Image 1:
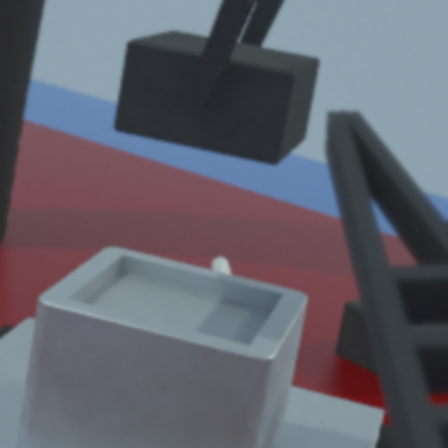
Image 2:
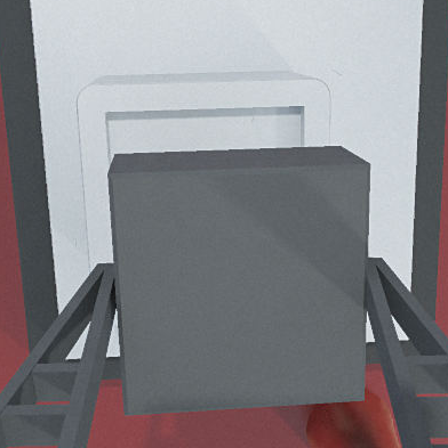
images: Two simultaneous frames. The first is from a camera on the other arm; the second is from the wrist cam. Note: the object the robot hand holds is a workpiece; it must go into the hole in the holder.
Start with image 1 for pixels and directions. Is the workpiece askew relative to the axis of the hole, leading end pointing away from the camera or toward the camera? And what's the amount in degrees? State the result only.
0.0 degrees

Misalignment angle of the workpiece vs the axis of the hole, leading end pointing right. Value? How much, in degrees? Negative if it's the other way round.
0.0

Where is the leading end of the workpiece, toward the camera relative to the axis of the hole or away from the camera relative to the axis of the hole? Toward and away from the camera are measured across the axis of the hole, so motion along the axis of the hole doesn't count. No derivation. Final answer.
away
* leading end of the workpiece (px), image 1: (213, 137)
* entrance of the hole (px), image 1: (180, 296)
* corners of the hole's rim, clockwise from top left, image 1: (66, 298), (122, 255), (283, 294), (250, 345)
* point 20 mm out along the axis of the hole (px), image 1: (193, 224)
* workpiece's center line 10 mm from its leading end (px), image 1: (219, 99)
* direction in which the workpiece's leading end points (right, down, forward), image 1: [-0.16, 0.97, 0.18]
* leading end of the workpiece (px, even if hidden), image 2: (231, 257)
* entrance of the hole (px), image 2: (208, 206)
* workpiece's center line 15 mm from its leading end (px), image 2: (238, 280)
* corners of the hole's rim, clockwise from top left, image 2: (104, 112), (304, 105), (304, 293), (117, 302)
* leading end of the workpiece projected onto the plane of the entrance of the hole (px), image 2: (215, 209)
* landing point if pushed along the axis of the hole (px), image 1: (185, 295)
